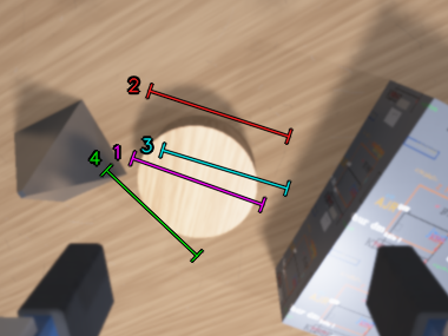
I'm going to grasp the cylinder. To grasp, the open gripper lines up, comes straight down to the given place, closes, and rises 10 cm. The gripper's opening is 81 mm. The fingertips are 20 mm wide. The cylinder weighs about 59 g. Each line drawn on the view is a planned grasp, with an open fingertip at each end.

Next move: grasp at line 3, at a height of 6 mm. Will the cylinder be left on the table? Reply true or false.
true
